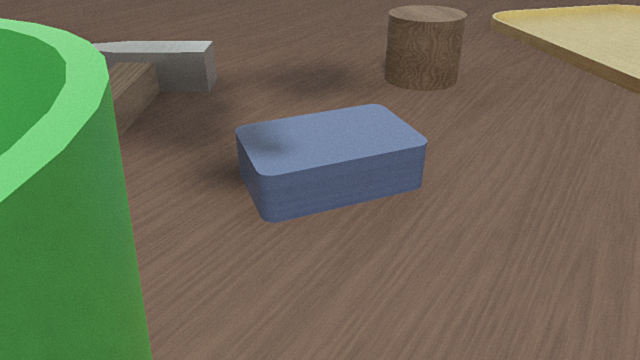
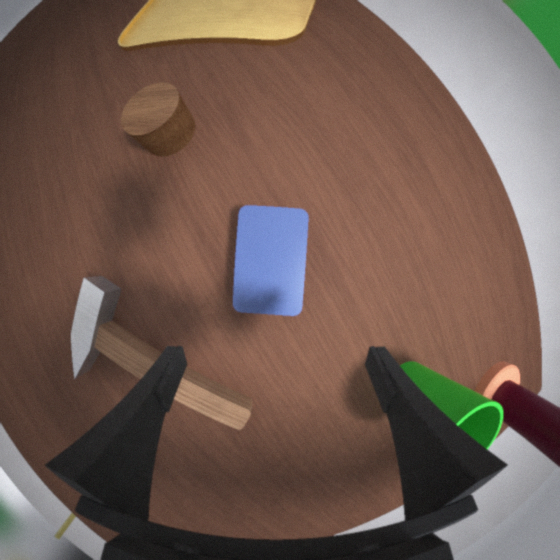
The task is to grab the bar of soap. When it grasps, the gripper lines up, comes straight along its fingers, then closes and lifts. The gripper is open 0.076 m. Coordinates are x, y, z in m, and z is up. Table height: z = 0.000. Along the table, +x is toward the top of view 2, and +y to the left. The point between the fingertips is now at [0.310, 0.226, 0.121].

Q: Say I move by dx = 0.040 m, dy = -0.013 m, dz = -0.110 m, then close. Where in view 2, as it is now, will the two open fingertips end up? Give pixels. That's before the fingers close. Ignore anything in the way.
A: [245, 260] and [337, 261]

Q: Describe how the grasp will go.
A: A finger hits the bar of soap on the way in.
